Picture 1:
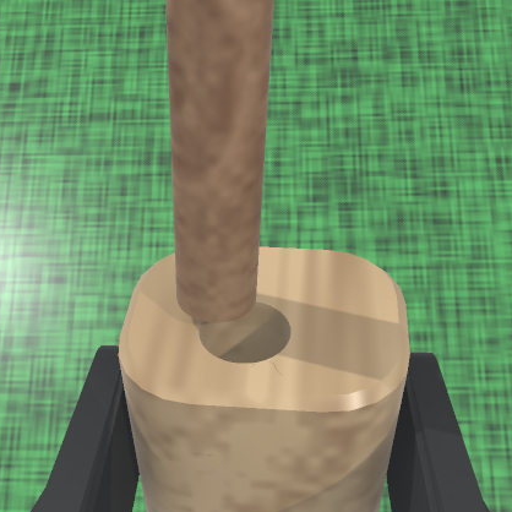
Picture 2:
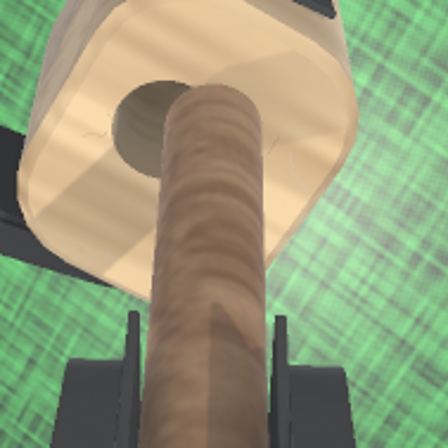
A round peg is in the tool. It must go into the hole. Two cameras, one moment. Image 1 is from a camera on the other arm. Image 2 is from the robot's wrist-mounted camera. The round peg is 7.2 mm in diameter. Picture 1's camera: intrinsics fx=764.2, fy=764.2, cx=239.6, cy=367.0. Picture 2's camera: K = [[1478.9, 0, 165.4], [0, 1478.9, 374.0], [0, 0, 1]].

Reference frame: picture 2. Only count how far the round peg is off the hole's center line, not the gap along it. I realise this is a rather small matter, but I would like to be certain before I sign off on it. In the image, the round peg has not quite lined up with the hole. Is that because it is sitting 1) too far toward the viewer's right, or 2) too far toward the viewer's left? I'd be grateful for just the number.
1

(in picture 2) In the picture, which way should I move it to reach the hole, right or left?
left

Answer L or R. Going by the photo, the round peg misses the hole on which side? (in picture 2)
R

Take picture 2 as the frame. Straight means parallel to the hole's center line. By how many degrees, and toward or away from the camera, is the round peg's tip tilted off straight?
2 degrees, toward the camera.

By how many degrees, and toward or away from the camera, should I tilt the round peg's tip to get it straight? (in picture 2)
2 degrees, away from the camera.

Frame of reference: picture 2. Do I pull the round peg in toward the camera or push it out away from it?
Push it out away from the camera, 1 mm.

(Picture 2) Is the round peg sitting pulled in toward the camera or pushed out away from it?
Pulled in toward the camera, 1 mm.
